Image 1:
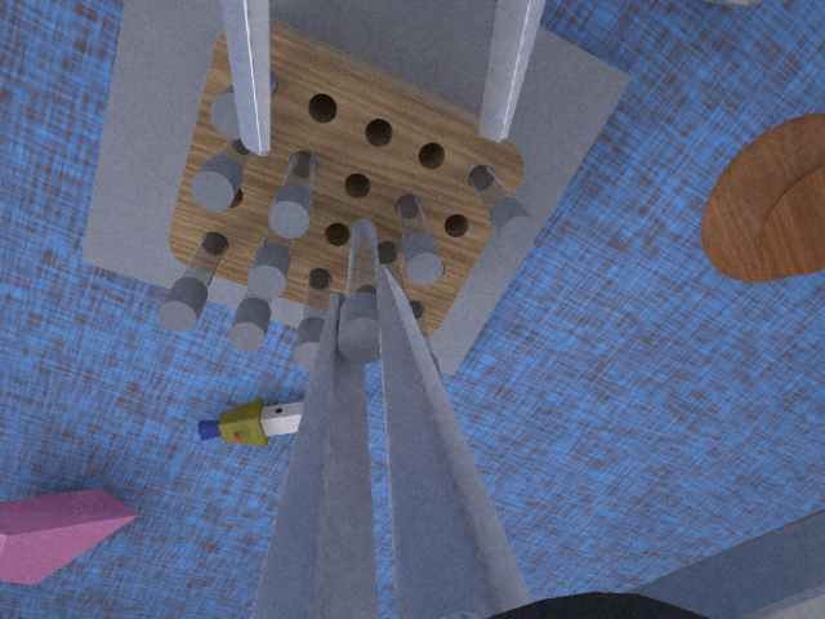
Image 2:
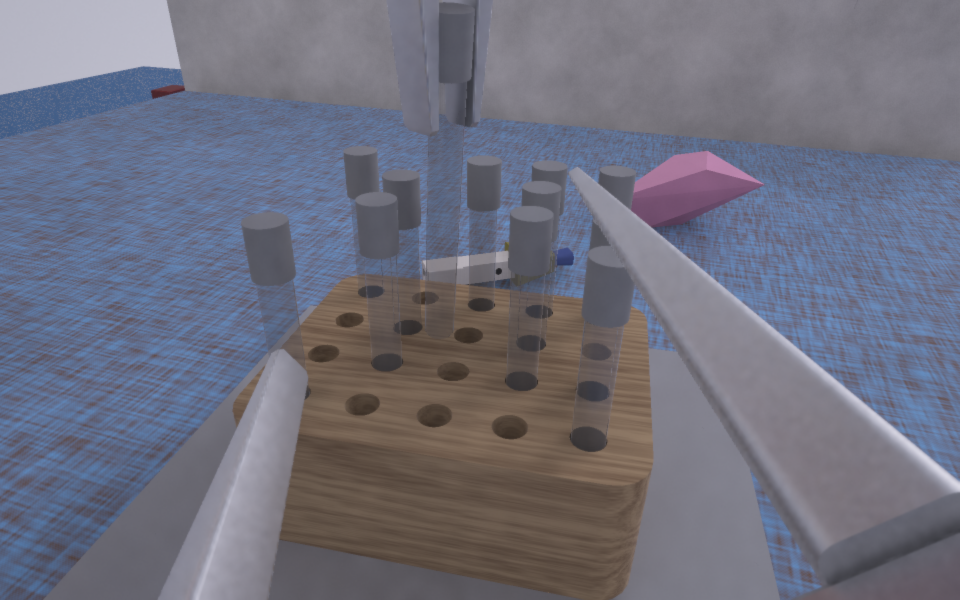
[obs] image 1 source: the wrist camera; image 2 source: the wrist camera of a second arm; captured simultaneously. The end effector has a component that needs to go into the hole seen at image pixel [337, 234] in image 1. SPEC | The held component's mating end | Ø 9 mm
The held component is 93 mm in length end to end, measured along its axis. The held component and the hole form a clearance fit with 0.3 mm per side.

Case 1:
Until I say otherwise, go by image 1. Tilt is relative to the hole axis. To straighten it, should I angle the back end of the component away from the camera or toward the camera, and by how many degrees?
Away from the camera, 8.3 degrees
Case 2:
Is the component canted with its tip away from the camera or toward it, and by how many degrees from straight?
Tip away from the camera, 8.3°
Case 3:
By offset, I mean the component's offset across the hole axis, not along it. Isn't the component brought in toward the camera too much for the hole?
Yes
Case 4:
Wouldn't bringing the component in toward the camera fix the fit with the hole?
No
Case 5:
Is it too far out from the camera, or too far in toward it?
Too far in toward the camera, 4.5 mm.
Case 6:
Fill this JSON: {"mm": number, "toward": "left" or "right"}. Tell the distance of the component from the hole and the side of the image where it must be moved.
{"mm": 9.9, "toward": "left"}
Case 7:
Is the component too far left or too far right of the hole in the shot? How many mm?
Right, 9.9 mm
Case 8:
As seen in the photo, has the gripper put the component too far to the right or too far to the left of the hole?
It has put it too far to the right.
